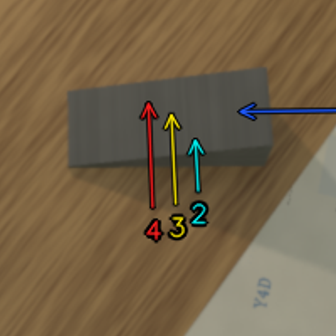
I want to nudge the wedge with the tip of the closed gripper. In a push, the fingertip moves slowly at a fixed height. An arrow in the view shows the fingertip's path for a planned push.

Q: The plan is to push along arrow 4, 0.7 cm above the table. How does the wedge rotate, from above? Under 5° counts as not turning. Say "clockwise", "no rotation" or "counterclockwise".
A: clockwise
